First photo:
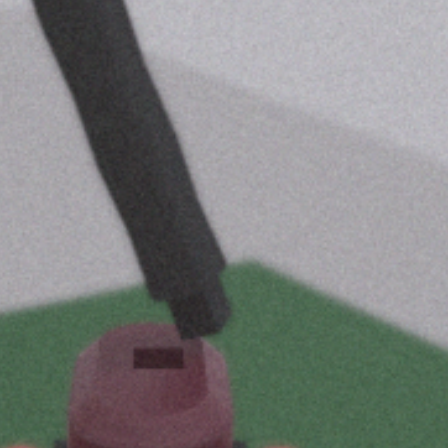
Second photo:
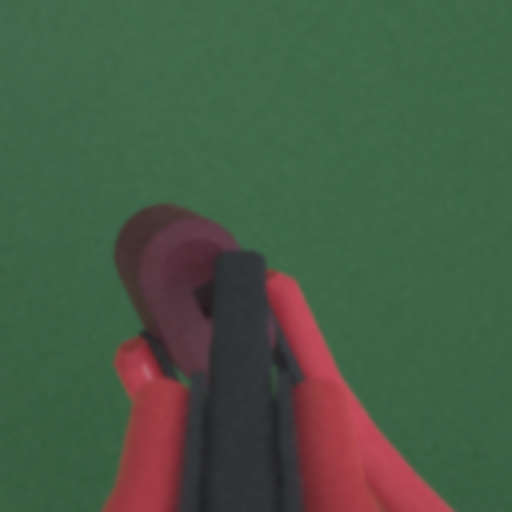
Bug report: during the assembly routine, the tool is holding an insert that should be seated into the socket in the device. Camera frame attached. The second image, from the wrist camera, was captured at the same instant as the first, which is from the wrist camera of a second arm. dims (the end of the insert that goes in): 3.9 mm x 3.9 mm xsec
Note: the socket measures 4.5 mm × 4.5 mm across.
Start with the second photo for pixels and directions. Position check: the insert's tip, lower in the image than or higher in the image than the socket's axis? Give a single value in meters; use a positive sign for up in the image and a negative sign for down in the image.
0.0045
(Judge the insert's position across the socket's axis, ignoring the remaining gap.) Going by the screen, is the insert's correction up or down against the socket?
The correction is down on the screen.
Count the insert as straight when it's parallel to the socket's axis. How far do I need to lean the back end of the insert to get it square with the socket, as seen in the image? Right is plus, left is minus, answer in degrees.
19°
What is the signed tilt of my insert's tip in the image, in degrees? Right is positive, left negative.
19°
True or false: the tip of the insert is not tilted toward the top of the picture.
False
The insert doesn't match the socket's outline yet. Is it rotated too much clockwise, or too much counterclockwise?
It's rotated too much clockwise.
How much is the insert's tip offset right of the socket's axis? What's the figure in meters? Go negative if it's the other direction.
0.0029
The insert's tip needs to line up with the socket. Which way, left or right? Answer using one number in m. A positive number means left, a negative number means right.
0.0029
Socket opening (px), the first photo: (158, 357)
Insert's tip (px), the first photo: (208, 327)
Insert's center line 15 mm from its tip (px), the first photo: (149, 182)
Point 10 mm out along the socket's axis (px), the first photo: (159, 254)
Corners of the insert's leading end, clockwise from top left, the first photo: (196, 319), (234, 313), (220, 334), (182, 340)
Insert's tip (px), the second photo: (240, 264)
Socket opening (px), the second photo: (213, 297)
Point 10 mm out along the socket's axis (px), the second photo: (239, 314)
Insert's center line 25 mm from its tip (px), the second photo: (240, 345)
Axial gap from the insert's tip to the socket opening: 0.0018 m
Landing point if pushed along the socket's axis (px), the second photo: (235, 261)
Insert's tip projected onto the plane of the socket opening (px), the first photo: (207, 344)
